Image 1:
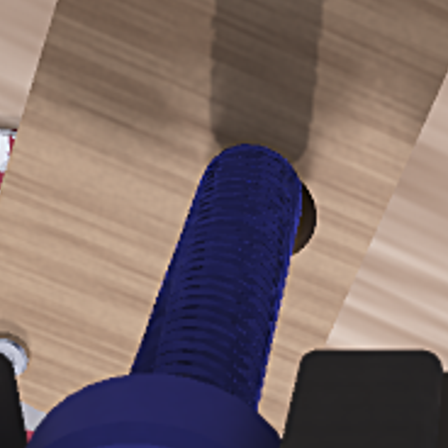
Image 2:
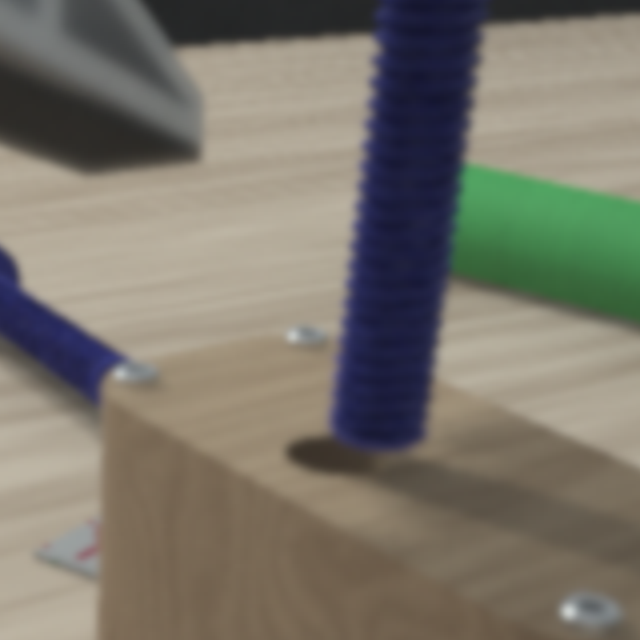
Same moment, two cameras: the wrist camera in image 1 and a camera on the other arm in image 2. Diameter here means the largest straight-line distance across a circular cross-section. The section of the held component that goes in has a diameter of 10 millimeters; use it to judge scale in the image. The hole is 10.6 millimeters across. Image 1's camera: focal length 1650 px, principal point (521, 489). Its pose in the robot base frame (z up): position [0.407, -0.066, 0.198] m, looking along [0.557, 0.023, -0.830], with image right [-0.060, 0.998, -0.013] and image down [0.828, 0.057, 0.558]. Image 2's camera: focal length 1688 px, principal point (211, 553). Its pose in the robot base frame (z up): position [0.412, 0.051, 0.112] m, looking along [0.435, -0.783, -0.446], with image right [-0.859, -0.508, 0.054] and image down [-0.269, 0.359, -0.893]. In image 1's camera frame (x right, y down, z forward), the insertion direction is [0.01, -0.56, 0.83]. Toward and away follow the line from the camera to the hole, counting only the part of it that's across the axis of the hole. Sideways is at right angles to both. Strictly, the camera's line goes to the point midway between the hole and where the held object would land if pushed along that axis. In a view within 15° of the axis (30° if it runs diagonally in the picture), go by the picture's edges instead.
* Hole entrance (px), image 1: (263, 213)
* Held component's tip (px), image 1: (252, 191)
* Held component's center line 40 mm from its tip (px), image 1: (195, 385)
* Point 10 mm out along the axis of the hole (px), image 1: (248, 257)
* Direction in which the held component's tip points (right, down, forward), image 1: [-0.03, -0.52, 0.85]
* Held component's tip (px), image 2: (377, 431)
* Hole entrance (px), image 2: (336, 455)
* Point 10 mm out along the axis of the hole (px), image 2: (345, 360)
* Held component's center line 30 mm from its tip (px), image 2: (417, 126)
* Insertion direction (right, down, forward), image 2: [-0.05, 0.89, 0.45]
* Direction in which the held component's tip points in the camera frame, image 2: [-0.07, 0.86, 0.50]
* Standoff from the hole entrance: 3.4 mm
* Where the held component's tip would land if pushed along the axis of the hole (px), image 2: (373, 463)
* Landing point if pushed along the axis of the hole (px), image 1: (257, 176)
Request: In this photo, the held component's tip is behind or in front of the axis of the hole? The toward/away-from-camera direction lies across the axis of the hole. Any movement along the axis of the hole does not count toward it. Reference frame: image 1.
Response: In front
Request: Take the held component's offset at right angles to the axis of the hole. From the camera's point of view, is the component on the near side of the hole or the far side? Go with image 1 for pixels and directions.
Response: The near side.
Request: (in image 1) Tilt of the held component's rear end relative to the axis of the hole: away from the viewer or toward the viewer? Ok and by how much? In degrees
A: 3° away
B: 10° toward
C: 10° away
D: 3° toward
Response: D
